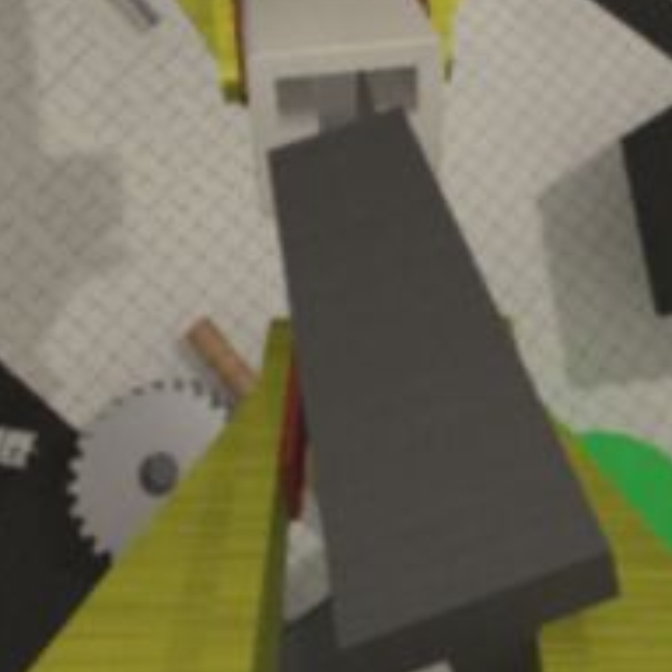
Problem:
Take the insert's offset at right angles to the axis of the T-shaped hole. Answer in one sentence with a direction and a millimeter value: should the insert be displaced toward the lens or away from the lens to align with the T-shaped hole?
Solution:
It should be displaced 1.5 mm away from the lens.

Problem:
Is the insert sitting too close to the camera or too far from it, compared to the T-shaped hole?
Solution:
Too close

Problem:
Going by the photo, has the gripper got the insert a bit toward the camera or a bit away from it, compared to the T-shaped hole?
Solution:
A bit toward the camera, 1.5 mm.

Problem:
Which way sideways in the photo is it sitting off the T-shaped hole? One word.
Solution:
left

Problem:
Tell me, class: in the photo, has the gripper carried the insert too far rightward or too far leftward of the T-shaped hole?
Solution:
It has carried it too far leftward.

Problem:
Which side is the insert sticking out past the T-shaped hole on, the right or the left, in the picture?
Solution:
left

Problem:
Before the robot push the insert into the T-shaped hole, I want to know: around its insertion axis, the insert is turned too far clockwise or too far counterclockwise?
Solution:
Too far counterclockwise

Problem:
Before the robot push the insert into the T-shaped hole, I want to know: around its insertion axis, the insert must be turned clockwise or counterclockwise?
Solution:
Clockwise

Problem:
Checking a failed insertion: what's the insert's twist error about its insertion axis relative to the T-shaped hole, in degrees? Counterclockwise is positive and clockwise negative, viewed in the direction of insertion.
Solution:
14°

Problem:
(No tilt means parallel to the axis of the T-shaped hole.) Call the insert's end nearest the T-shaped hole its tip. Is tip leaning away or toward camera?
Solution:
away

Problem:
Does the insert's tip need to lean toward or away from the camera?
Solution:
It needs to lean toward the camera.
